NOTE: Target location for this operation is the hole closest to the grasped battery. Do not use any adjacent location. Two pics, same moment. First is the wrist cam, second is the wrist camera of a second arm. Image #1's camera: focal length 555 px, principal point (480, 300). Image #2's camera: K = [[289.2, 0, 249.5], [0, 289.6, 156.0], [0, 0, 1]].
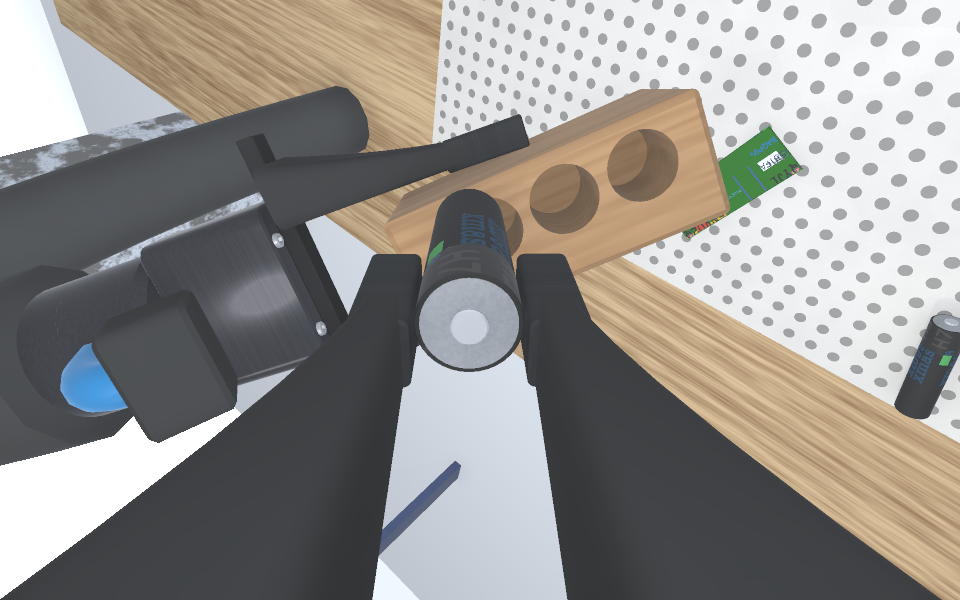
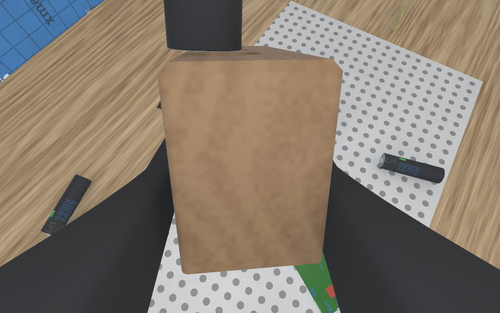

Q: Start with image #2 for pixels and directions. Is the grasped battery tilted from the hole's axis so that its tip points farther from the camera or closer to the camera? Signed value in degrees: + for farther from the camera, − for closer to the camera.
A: +1

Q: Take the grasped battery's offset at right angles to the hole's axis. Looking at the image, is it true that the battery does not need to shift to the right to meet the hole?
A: No

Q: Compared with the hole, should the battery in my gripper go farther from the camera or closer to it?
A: It should go farther from the camera.

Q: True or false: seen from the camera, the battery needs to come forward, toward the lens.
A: False
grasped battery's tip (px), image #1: (469, 221)
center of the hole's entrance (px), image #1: (488, 231)
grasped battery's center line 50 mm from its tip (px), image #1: (469, 290)
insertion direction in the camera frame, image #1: [-0.02, -0.35, 0.94]
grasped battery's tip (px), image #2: (205, 49)
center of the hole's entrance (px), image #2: (224, 53)
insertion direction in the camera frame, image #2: [0.01, 0.92, 0.38]
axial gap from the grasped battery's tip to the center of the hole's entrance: 1.2 mm
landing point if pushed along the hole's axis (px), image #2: (205, 54)
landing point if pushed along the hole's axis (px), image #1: (469, 221)

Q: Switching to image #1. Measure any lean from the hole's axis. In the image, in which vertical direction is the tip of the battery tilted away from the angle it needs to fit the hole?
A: Up

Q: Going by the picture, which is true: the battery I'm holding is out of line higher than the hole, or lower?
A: higher

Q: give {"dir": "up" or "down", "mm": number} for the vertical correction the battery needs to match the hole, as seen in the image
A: {"dir": "down", "mm": 3.1}
